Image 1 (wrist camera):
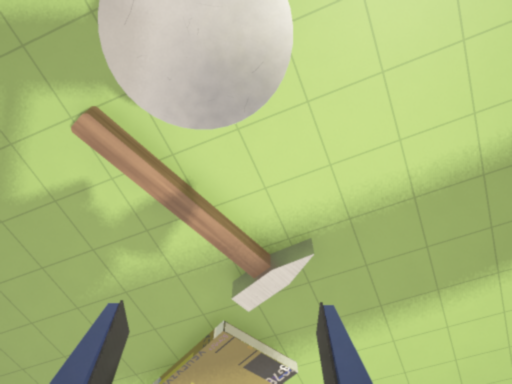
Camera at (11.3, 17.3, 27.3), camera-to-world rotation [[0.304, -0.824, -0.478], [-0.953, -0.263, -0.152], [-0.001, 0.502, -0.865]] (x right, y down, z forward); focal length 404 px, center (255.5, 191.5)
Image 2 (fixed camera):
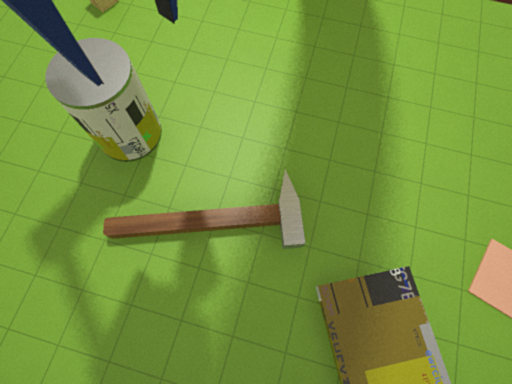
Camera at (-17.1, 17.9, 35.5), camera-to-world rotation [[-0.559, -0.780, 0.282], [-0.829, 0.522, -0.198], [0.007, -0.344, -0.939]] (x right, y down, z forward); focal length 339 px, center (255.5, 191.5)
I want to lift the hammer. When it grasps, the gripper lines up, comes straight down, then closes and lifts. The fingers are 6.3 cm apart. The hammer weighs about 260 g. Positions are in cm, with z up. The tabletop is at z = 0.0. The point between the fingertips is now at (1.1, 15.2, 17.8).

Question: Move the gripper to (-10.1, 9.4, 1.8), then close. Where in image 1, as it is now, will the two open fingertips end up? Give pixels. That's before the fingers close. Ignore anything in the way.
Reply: (230, 274) and (306, 275)

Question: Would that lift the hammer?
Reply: Yes
